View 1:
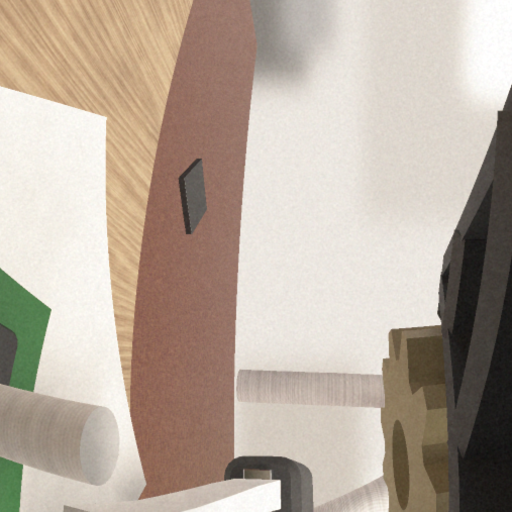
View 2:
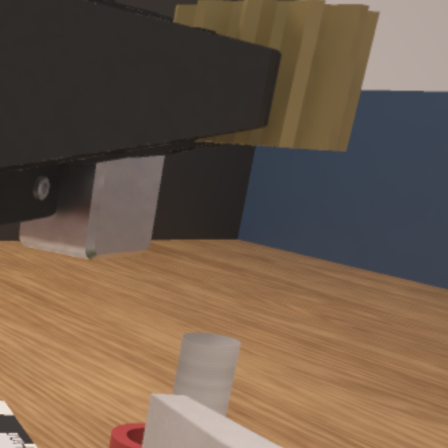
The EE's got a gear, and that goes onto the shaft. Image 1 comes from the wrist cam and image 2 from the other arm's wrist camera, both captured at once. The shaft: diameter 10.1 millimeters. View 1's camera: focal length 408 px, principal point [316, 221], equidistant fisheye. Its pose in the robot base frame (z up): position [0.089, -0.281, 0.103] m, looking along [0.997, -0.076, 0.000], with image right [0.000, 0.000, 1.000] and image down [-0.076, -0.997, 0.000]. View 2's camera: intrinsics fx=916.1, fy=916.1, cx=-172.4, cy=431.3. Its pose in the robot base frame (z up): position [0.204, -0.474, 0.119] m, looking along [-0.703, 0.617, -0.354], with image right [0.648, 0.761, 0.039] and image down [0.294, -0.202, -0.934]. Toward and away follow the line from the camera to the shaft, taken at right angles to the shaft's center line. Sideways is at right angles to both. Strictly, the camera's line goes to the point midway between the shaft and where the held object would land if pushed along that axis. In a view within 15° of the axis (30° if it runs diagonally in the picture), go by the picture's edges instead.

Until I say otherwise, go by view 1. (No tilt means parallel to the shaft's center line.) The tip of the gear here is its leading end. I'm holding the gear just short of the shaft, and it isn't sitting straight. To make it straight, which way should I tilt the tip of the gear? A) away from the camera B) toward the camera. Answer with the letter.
B
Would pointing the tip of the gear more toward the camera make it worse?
No
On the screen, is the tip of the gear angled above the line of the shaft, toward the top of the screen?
No
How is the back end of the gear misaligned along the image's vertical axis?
Tilted up
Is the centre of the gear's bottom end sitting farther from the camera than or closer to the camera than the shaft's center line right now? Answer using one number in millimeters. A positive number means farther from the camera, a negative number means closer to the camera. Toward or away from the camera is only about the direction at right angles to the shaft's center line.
-1.1
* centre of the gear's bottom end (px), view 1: [399, 464]
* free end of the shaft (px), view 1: [101, 446]
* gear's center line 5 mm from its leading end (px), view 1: [444, 459]
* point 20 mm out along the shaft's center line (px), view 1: [264, 466]
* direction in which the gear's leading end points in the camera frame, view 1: [-1.00, 0.04, 0.01]
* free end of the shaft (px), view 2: [211, 339]
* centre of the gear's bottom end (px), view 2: [246, 144]
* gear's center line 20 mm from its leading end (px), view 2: [272, 19]
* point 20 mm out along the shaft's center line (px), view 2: [232, 230]
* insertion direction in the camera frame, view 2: [-0.04, 0.93, 0.35]
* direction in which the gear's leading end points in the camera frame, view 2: [-0.07, 0.94, 0.32]
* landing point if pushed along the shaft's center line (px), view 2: [208, 337]
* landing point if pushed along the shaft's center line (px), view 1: [96, 445]
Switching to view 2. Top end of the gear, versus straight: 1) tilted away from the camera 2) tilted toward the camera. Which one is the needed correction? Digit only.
2
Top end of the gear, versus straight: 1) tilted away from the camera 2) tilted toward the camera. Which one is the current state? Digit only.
1
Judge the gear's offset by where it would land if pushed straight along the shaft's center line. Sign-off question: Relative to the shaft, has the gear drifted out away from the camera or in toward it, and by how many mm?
Out away from the camera, 1.0 mm
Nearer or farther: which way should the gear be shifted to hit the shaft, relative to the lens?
Nearer
